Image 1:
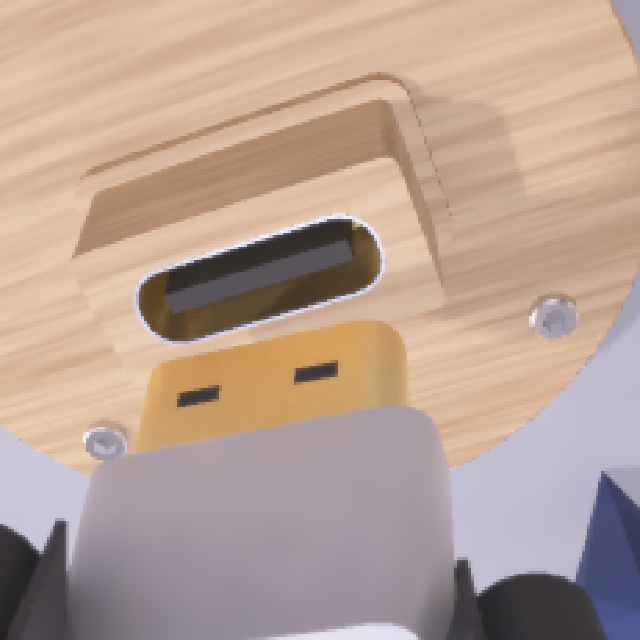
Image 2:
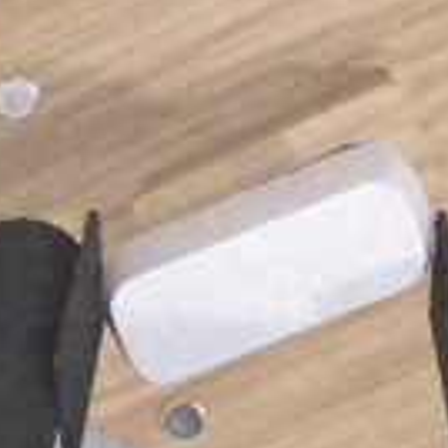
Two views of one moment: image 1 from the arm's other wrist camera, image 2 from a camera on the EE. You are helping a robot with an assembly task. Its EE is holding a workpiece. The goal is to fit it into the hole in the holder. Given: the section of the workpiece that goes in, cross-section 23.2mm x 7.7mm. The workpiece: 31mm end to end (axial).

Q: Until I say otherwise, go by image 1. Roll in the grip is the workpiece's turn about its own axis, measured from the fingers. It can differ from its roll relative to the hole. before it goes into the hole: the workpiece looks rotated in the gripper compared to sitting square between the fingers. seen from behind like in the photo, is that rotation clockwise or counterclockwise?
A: counterclockwise

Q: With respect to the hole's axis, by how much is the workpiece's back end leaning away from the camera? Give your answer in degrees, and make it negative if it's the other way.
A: 5

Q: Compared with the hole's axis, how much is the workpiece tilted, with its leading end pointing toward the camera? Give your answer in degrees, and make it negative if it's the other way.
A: 5

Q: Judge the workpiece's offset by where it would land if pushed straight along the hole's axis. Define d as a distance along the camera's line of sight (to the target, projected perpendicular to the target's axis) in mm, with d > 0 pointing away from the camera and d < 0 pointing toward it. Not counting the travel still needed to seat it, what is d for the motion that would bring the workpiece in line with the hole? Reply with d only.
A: -1.8

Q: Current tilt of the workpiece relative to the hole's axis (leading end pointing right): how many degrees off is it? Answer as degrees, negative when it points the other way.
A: 1
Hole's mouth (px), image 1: [257, 282]
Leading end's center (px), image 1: [275, 370]
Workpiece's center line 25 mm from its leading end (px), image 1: [254, 605]
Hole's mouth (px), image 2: [292, 209]
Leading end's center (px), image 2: [269, 219]
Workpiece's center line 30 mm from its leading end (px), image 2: [268, 280]
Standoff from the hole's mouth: 11.2 mm
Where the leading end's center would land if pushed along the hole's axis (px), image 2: [271, 193]
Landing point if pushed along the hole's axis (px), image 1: [280, 299]

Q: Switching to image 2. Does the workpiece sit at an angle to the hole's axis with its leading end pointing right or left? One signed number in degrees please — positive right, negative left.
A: -1

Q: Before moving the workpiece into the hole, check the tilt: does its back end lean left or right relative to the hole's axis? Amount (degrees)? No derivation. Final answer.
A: Right, 1°
